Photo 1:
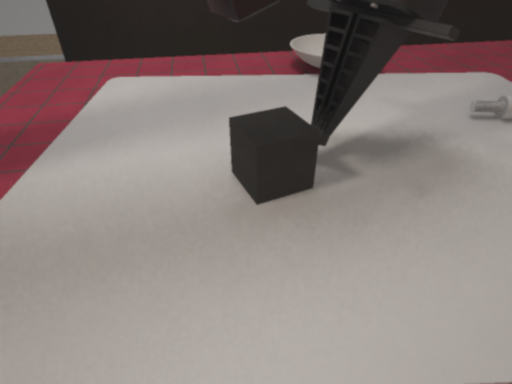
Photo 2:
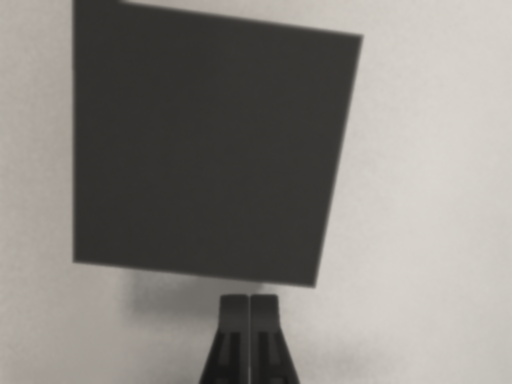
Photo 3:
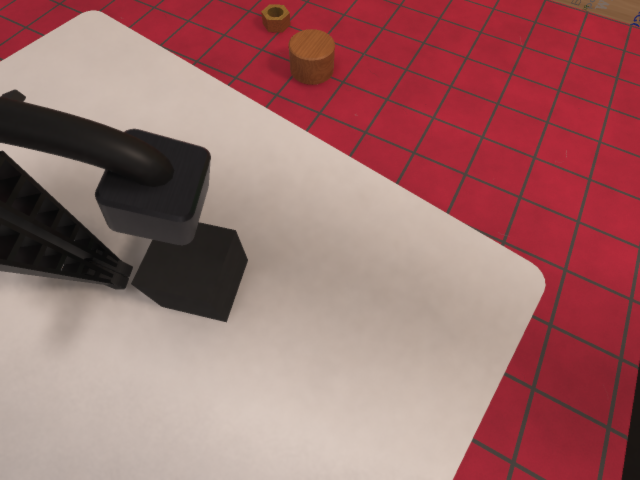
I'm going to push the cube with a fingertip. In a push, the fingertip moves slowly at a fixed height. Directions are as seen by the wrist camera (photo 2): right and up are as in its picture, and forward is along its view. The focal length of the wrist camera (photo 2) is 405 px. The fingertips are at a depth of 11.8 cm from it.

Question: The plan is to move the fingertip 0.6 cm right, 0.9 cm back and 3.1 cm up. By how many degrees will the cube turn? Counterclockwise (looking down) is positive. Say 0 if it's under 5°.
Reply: 13

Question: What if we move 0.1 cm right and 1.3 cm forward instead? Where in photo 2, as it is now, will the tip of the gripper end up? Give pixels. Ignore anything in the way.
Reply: (251, 293)

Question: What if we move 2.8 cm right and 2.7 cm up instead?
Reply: (345, 209)
